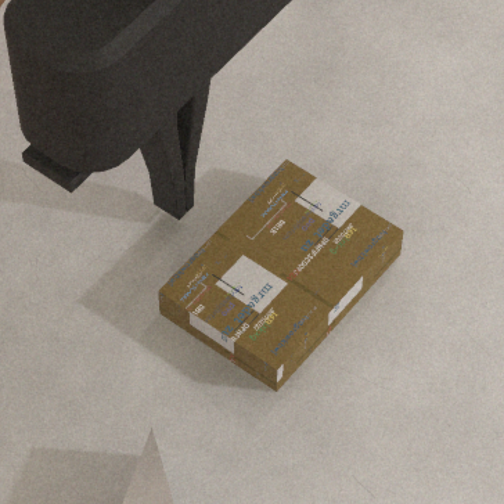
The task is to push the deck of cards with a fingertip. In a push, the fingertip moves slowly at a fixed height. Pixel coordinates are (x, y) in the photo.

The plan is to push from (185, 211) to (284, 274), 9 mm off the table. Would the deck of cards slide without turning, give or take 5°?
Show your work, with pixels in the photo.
In the photo, it goes mostly right.
The center of mass is at (281, 272).
The push's line passes through the center of mass.
Pushing right, through the center of mass, slides it with almost no turn.
Answer: Yes.
